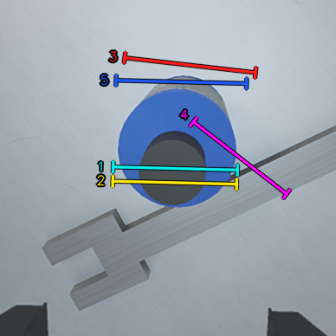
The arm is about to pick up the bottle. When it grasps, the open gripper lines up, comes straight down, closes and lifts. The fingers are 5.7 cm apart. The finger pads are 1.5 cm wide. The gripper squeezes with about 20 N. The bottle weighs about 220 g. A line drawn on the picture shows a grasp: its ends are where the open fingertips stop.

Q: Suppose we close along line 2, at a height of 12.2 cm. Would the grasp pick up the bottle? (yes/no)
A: yes
